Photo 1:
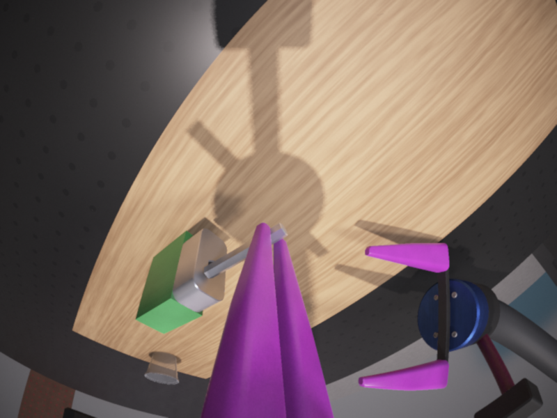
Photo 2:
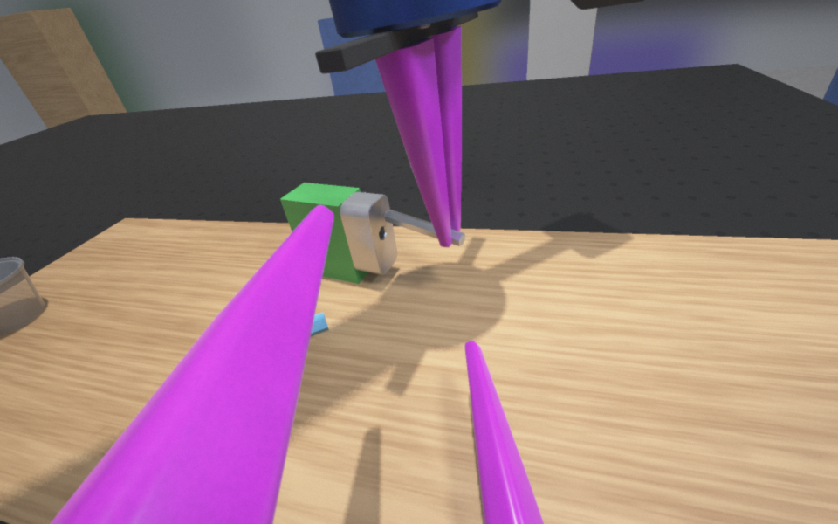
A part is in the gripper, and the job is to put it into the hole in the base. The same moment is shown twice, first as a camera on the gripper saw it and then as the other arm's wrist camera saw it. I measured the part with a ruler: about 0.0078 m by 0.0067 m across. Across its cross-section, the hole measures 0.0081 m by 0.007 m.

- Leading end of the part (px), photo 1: (207, 273)
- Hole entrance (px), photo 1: (213, 266)
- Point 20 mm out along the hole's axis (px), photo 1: (238, 250)
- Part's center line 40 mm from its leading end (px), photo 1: (268, 238)
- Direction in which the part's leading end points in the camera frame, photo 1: [-0.84, 0.51, 0.16]
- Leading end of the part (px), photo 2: (387, 215)
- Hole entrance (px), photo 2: (382, 233)
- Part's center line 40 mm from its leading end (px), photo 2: (447, 234)
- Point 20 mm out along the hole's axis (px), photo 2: (412, 237)
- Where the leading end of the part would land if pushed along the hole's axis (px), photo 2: (384, 214)
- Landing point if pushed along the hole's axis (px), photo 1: (205, 274)

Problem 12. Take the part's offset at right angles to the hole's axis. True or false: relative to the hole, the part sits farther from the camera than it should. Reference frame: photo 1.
False

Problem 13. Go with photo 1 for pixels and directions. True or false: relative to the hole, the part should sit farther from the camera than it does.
True

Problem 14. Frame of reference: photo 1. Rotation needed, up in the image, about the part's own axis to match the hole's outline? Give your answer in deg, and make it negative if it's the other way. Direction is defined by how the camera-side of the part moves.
7

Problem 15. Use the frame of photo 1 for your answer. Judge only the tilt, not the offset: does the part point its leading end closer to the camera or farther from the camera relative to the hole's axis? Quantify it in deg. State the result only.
Closer, 10°

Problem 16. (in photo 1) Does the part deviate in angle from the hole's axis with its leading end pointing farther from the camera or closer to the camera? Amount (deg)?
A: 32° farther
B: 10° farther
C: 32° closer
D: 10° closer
D
